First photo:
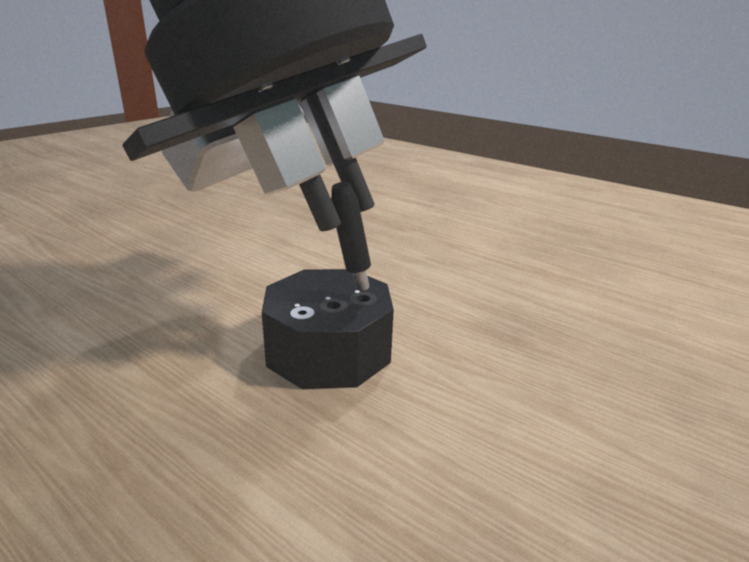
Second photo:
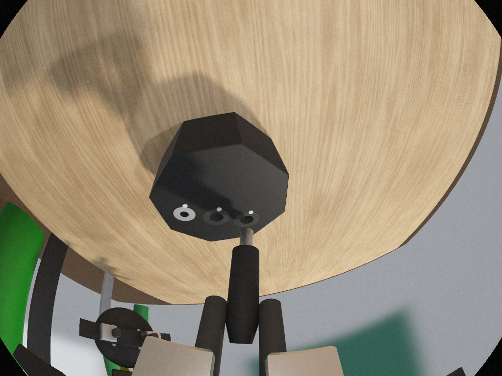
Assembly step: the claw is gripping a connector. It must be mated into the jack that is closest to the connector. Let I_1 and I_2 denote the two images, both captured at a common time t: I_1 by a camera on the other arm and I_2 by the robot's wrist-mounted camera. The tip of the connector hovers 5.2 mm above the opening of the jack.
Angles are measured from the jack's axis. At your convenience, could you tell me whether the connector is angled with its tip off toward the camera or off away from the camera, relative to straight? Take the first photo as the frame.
Away
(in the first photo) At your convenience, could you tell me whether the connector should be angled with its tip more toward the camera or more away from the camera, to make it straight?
Toward
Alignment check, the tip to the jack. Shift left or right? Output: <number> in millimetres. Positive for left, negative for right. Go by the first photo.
-0.1
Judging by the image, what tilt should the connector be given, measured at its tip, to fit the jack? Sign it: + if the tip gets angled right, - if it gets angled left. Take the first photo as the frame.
-11°
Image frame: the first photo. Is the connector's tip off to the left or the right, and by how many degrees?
The right, 11°
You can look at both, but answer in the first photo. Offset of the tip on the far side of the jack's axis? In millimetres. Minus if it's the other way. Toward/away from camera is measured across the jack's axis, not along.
-0.8
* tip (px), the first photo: (363, 288)
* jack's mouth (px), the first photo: (363, 298)
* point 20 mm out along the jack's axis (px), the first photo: (364, 255)
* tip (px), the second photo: (247, 230)
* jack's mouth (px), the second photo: (246, 219)
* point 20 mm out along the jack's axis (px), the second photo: (254, 260)
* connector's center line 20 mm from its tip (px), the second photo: (244, 272)
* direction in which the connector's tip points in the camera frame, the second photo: [0.03, -0.63, 0.78]
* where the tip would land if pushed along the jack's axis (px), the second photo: (245, 220)
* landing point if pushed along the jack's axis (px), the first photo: (363, 299)
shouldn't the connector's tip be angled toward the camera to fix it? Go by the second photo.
yes
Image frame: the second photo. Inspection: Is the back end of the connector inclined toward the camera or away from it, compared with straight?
The back end is inclined 6° toward the camera.
